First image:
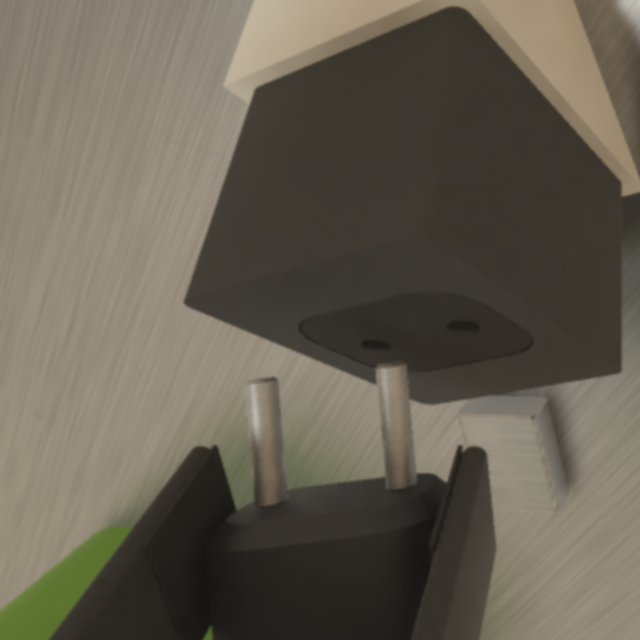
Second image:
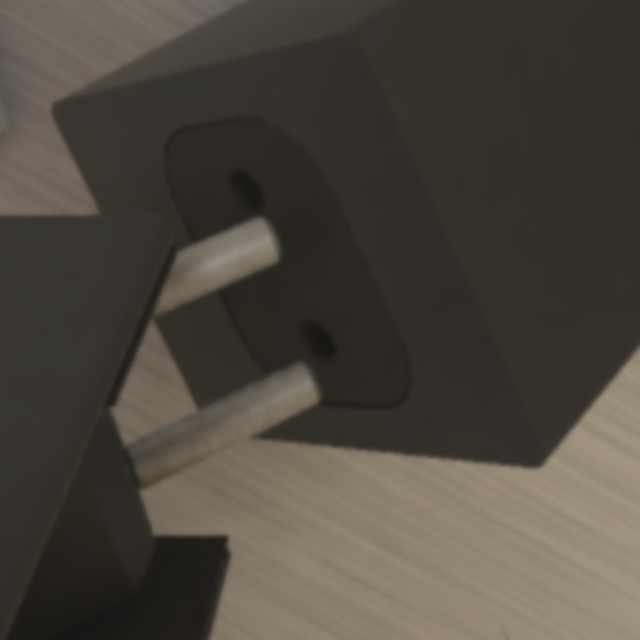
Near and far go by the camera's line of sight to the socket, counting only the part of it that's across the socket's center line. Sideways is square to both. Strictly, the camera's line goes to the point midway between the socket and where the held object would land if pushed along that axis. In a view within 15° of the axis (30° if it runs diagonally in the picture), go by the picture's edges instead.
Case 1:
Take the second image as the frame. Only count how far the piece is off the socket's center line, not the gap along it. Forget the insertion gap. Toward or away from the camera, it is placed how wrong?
Too much toward the camera
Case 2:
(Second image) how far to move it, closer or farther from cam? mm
farther, 15.8 mm
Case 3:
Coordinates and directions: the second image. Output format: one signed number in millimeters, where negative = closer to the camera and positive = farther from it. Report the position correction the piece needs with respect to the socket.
15.8
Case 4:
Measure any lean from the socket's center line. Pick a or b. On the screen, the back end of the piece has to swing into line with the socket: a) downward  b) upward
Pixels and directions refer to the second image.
a
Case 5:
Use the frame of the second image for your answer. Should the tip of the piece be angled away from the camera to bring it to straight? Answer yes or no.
yes
